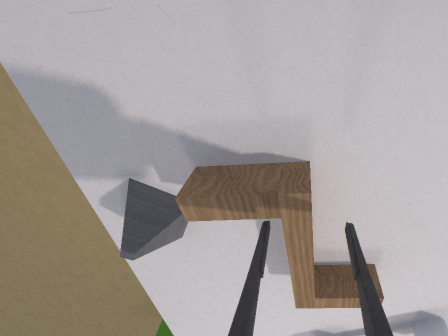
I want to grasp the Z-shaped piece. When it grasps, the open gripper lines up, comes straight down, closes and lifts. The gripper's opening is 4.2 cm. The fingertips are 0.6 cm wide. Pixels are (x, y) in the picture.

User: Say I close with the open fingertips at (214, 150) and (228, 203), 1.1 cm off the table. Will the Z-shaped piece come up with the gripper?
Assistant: Yes.
